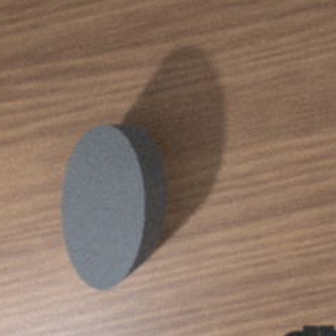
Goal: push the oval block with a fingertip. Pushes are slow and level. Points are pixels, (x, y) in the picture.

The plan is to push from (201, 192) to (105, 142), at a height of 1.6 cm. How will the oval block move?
It slides, and turns counterclockwise by about 40° (seen from above).
